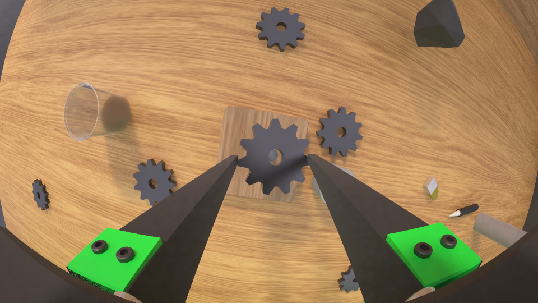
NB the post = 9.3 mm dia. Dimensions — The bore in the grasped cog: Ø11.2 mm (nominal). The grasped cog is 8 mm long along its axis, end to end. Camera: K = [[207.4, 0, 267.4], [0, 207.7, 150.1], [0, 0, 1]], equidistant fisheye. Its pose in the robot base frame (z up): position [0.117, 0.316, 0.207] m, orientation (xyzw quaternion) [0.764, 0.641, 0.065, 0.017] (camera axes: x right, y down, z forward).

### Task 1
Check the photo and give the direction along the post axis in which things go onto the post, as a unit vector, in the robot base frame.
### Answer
[0.00, 0.00, -1.00]

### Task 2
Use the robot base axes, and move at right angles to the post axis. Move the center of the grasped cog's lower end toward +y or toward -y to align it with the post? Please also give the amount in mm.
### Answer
-y, 1.1 mm

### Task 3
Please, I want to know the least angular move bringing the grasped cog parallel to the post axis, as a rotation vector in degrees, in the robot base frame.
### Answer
[7, 7, 0]

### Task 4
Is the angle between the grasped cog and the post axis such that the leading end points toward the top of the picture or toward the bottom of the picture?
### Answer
down

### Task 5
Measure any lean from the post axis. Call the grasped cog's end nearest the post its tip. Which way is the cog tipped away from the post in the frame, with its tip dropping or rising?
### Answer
dropping

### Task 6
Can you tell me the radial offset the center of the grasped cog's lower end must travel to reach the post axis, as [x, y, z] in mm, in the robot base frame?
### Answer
[-0.9, -1.1, 0.0]

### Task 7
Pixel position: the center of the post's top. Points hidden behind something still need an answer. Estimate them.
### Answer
[271, 155]

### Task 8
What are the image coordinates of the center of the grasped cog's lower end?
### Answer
[273, 157]

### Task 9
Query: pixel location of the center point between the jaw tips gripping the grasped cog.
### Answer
[272, 157]

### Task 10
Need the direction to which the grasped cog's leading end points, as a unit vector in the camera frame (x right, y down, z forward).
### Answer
[-0.18, 0.03, 0.98]

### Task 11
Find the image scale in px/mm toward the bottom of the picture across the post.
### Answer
1.4

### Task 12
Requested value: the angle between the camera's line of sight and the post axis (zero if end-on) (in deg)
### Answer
9 deg

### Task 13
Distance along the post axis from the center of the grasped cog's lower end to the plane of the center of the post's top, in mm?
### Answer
Hard to tell when looking along the axis: roughly 0 to 12 mm. A side view would help.

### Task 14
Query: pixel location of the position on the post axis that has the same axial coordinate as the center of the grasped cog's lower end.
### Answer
[272, 156]

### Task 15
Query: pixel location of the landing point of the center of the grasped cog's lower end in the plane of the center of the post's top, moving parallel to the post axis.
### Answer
[273, 156]
